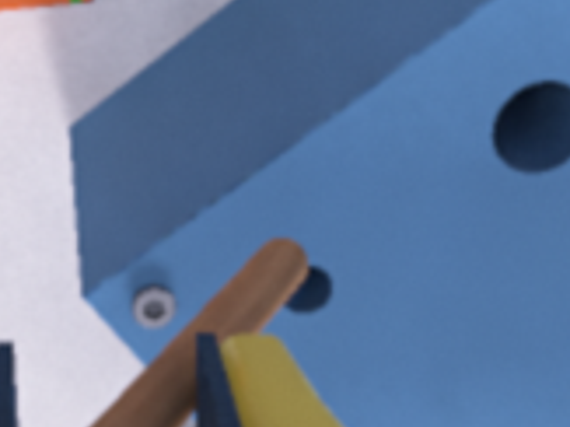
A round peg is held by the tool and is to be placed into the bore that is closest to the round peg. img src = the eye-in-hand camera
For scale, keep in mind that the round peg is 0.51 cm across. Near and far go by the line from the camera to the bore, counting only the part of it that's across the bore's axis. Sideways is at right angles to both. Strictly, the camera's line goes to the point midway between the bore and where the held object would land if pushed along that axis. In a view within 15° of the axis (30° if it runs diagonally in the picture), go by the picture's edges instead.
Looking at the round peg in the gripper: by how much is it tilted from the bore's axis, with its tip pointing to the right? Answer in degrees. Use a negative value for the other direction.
19.4
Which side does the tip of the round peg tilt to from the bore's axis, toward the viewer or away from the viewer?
away
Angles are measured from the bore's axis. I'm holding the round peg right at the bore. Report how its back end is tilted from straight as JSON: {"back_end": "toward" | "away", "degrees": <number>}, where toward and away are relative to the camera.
{"back_end": "toward", "degrees": 16.1}
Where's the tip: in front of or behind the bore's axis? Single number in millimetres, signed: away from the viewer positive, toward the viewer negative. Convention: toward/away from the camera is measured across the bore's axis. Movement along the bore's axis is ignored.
-9.5
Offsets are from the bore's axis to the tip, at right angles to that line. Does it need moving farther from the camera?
Yes.
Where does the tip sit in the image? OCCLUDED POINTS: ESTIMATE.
(284, 260)
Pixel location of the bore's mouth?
(306, 289)
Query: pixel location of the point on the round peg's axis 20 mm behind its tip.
(224, 328)
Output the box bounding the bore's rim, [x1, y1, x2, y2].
[279, 265, 332, 313]
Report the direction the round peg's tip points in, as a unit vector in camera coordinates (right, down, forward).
[0.39, -0.37, 0.84]
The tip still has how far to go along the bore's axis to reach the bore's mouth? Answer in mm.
10.3 mm
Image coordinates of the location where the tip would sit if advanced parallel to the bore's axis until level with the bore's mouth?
(269, 217)
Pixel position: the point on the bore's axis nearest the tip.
(322, 336)
